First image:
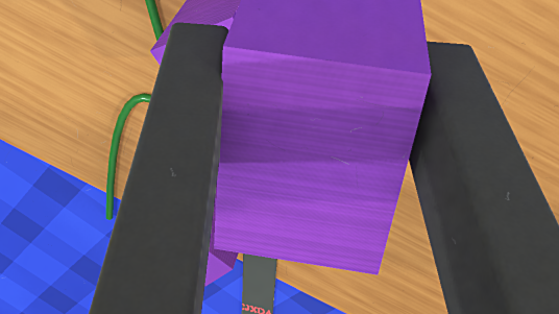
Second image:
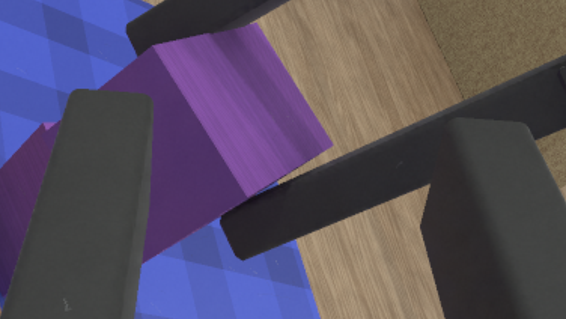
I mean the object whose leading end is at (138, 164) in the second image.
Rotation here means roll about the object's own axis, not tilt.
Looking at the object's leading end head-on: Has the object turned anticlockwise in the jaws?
yes

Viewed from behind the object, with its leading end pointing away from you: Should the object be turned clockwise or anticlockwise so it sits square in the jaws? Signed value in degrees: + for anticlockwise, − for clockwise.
6.9

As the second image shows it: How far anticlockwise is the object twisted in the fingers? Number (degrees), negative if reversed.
6.9
